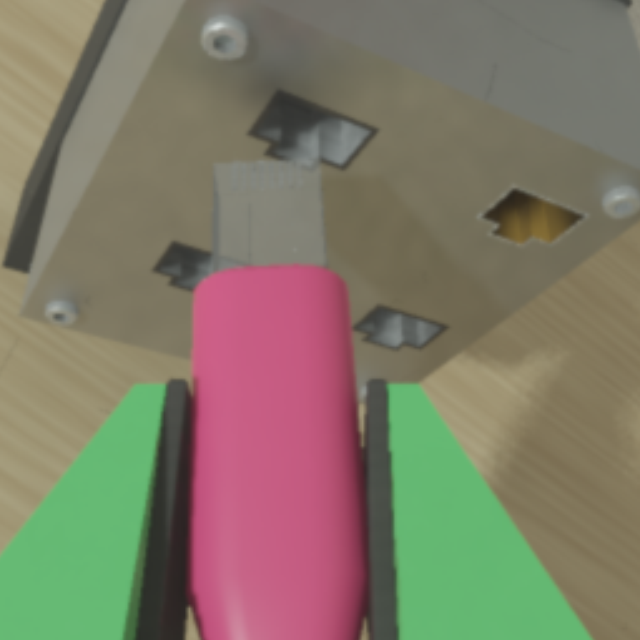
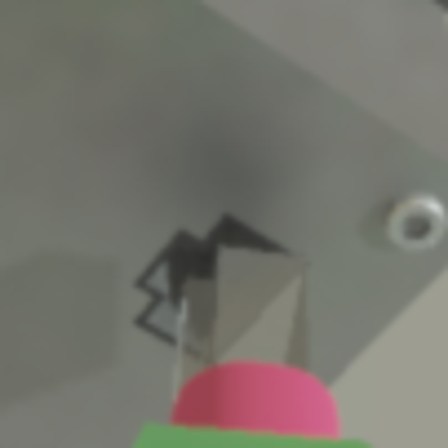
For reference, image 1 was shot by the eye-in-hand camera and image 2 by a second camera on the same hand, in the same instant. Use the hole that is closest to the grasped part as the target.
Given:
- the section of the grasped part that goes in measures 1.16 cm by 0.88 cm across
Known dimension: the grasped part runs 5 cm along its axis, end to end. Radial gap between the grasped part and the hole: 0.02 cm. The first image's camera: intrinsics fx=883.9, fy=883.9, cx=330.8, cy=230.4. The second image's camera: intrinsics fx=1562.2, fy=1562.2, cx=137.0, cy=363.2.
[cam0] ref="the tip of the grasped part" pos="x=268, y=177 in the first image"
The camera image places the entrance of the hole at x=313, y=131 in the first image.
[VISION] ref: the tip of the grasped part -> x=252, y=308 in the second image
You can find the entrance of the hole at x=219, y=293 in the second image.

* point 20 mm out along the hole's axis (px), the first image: x=310, y=268
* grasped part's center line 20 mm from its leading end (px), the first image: x=273, y=336
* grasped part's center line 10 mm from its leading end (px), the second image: x=250, y=393
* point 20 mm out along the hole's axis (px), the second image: x=228, y=447
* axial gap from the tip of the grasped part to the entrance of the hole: 8.7 mm
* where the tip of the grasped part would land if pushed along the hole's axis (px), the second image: x=246, y=246
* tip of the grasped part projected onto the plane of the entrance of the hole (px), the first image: x=271, y=121
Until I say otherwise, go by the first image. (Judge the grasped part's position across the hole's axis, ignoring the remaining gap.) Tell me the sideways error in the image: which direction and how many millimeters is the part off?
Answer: Left, 5.0 mm
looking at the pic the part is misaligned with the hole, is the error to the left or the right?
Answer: to the left
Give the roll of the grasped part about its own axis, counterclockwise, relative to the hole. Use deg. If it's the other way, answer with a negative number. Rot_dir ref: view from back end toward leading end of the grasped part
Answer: 29
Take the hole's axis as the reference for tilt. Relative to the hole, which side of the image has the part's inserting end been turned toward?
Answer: Left
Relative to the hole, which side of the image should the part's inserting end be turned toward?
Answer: Right
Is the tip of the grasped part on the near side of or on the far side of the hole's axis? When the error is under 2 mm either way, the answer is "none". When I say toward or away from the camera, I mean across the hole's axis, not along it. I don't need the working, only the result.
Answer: none
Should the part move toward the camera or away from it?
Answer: away
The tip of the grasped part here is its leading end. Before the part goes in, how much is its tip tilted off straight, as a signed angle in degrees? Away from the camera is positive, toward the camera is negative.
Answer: -3°
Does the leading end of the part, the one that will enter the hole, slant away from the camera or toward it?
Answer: toward
